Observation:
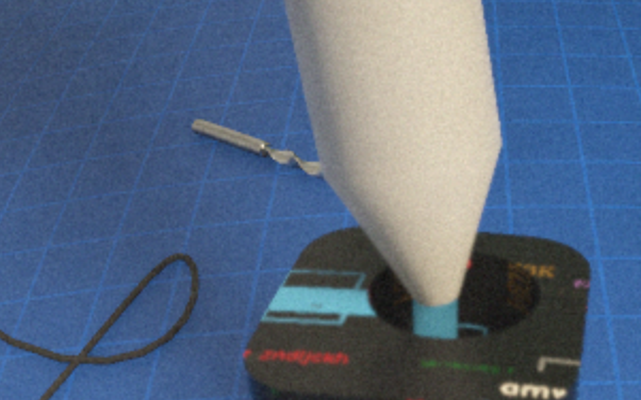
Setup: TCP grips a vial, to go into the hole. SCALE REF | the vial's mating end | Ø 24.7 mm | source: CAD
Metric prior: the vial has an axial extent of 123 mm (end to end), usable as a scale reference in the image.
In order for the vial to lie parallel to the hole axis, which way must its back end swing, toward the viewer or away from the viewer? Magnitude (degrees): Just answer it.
Toward, 7.6°
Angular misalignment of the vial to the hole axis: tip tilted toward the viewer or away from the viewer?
Toward
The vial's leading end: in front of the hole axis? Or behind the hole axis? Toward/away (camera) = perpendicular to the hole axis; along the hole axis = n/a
In front
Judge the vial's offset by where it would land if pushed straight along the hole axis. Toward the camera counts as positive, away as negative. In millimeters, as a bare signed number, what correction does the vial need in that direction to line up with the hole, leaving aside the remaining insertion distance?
-3.0
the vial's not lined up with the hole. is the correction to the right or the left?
to the right
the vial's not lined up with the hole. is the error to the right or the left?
to the left
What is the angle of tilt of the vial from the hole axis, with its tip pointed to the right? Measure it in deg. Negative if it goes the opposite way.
8.8
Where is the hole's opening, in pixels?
(453, 291)
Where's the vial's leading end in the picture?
(437, 297)
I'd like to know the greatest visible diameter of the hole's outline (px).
173 px
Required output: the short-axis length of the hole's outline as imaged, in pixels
87 px
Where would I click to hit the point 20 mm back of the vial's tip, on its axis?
(414, 170)
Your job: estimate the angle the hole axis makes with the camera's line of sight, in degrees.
59.2°
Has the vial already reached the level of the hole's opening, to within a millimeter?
Yes
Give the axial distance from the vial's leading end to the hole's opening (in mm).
0.8 mm
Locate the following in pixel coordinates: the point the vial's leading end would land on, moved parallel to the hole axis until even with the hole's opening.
(437, 301)
